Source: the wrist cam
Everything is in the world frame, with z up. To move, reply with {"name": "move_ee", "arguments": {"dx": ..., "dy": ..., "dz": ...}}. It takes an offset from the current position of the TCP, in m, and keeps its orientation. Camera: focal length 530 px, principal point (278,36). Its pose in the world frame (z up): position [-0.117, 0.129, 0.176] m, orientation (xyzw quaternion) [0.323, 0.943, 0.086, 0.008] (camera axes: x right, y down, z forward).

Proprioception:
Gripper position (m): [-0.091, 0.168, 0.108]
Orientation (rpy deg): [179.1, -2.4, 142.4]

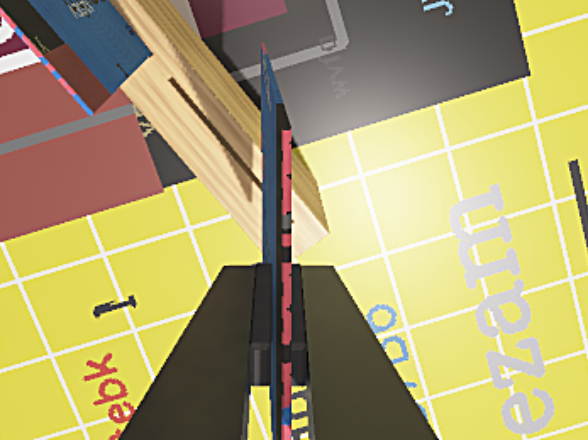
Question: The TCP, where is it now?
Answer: [-0.091, 0.168, 0.108]
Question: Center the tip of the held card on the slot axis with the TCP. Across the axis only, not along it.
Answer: {"name": "move_ee", "arguments": {"dx": 0.010, "dy": -0.001, "dz": 0.000}}
